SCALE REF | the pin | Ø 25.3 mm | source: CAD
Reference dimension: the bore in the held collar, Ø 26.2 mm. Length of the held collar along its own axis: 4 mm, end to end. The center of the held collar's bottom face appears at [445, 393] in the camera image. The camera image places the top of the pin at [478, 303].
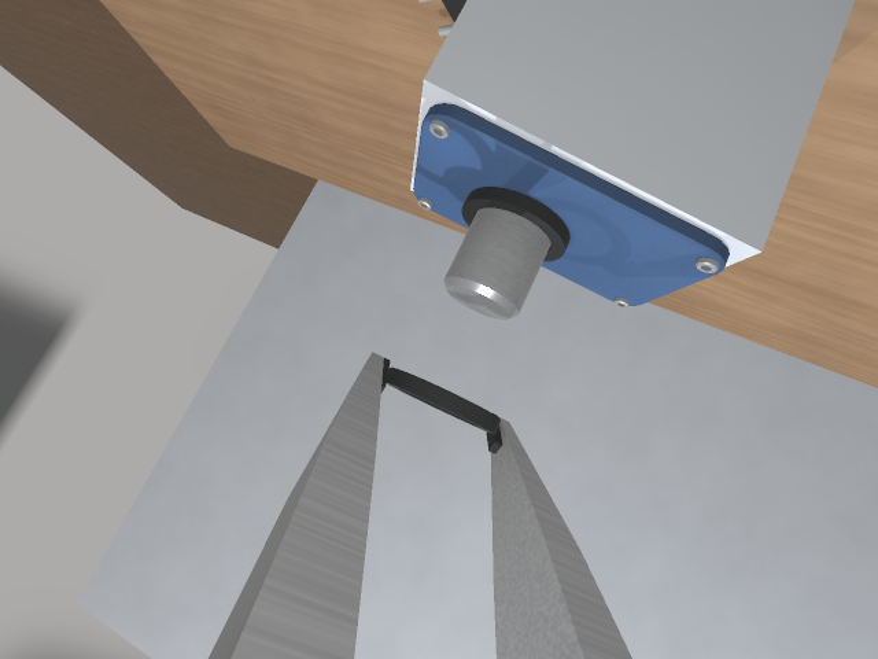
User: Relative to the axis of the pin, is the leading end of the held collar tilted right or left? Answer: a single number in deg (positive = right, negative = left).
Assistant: 0
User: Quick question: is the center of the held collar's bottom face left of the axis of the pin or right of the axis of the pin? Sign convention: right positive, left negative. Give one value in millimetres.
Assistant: 2.6
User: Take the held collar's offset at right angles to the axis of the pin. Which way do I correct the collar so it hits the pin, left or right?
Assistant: left
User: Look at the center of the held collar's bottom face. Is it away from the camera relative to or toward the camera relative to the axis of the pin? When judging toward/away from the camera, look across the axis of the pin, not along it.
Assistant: toward
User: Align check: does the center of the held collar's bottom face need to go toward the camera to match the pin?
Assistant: no
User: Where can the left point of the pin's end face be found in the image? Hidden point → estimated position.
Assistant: [446, 288]
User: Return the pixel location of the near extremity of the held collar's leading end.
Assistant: [447, 390]
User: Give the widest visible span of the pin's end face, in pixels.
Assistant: 69 px
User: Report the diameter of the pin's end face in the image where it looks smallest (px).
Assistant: 18 px
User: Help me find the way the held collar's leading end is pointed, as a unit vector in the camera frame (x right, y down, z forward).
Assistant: [0.43, -0.89, 0.17]
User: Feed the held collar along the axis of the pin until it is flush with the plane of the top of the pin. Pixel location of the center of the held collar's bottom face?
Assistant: [487, 303]
